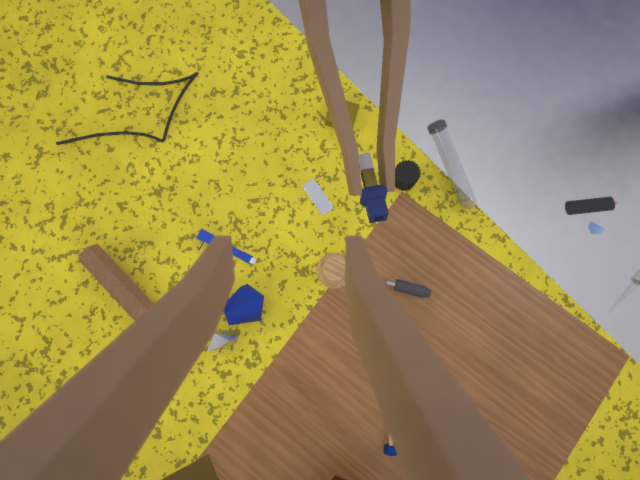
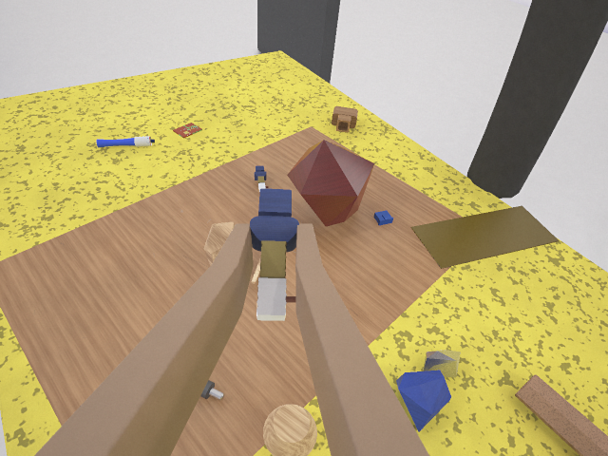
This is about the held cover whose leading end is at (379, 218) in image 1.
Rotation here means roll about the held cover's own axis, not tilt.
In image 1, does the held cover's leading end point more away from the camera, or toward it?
toward
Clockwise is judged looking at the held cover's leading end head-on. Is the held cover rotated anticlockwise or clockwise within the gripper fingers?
anticlockwise
